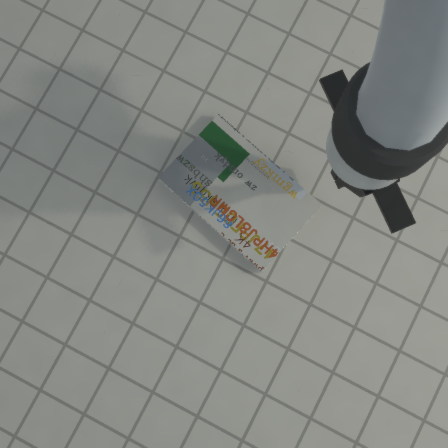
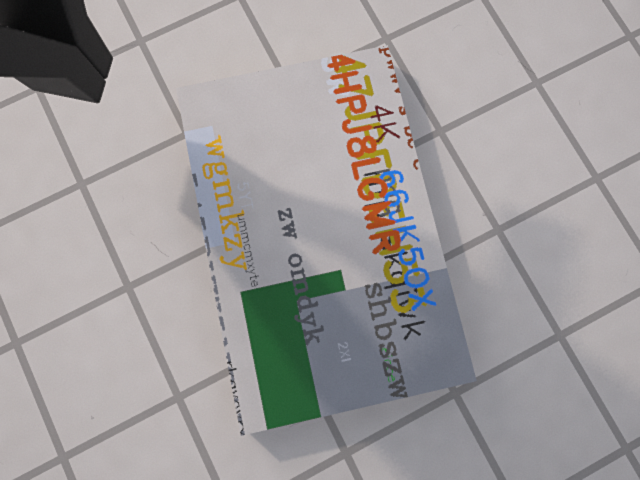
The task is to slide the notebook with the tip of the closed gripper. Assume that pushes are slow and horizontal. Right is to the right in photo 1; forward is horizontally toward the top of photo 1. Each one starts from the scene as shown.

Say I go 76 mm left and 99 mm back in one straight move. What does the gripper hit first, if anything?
Nothing

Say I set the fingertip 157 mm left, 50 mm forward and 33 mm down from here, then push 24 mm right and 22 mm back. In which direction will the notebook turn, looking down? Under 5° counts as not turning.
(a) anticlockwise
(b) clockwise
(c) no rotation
c

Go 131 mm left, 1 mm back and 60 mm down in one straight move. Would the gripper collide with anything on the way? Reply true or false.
true

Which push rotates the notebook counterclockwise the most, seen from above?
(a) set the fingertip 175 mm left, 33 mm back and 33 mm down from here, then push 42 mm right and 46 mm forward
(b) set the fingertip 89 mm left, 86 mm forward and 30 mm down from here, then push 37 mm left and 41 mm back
(b)

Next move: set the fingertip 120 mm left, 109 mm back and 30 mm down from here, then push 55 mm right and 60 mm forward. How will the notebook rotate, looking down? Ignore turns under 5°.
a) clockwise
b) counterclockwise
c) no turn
b

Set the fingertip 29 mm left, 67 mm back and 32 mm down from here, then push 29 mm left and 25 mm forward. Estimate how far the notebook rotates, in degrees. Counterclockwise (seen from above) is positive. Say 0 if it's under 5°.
0
